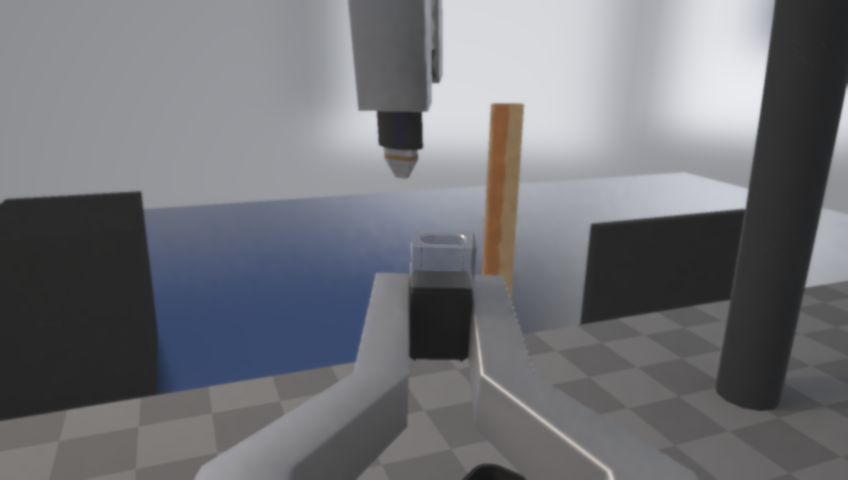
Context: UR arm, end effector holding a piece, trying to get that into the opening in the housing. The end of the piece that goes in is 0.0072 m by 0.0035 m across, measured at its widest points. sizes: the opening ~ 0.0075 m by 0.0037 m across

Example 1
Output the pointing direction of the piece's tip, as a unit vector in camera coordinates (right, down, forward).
[0.02, 0.87, 0.48]
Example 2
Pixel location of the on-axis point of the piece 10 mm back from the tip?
(399, 130)
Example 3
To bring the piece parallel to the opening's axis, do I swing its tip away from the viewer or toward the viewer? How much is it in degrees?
2 degrees toward
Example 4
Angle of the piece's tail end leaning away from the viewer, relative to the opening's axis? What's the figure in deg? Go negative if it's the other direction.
-2
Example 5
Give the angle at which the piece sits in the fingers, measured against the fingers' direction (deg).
0
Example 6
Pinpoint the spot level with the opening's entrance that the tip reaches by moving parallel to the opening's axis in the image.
(401, 184)
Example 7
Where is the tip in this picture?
(401, 176)
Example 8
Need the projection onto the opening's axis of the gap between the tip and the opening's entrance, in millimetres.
1.7
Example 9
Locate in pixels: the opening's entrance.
(443, 238)
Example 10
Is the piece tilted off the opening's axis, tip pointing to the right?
yes
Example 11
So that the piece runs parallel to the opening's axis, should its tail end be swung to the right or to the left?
right
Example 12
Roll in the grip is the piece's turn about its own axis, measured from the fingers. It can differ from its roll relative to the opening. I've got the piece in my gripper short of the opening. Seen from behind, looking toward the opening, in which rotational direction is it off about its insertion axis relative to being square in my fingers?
Clockwise
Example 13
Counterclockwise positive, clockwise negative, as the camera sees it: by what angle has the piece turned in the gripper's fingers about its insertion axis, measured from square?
-14°
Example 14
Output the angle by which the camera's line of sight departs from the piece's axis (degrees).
67
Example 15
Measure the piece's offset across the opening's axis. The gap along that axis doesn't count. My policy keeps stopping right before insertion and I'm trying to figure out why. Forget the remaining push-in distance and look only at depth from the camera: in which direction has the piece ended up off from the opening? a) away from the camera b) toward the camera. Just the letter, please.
a
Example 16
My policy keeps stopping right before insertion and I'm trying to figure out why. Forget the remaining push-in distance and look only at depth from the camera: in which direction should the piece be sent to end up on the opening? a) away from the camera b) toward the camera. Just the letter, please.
b
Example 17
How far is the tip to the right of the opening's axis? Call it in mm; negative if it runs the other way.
-8.1
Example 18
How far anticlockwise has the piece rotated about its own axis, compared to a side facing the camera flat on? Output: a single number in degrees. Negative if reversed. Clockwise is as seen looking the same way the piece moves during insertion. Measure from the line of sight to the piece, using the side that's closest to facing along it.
-24
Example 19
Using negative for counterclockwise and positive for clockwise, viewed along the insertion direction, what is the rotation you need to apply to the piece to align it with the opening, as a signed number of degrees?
-22°
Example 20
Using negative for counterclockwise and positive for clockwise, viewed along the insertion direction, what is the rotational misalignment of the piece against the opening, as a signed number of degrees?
+22°
